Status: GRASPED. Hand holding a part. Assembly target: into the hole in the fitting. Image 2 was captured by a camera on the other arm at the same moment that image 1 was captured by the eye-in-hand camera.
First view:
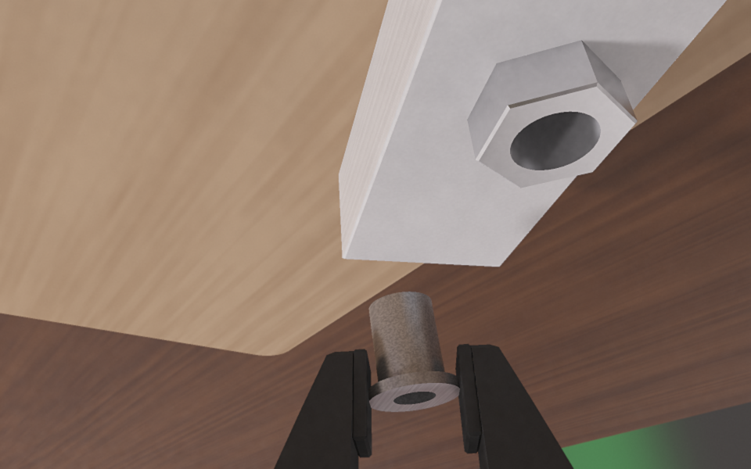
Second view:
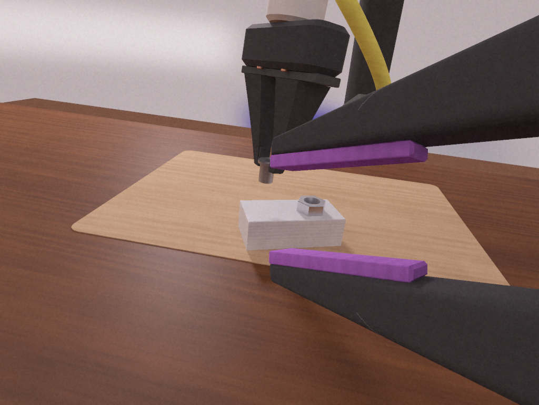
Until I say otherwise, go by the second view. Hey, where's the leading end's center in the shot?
[265, 180]
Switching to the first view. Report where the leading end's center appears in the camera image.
[400, 306]
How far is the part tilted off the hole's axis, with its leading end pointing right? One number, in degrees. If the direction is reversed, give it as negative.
-3
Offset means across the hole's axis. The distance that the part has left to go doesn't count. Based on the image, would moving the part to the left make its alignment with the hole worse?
Yes
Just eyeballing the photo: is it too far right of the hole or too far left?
It's too far left.
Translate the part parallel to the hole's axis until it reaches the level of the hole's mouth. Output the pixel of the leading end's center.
[395, 254]
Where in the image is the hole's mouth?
[554, 142]
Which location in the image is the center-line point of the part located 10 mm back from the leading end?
[408, 355]
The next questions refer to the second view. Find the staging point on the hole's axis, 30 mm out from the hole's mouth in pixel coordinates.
[317, 166]
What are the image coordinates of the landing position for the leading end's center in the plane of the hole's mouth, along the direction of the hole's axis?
[264, 193]
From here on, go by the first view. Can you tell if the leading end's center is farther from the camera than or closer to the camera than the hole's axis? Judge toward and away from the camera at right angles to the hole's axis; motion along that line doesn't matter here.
Farther
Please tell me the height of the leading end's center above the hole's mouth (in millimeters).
11.4
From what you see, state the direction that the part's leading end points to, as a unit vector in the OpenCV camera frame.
[-0.12, -0.84, 0.53]
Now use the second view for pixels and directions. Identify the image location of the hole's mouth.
[312, 200]
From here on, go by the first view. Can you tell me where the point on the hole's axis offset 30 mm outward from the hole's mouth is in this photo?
[609, 322]
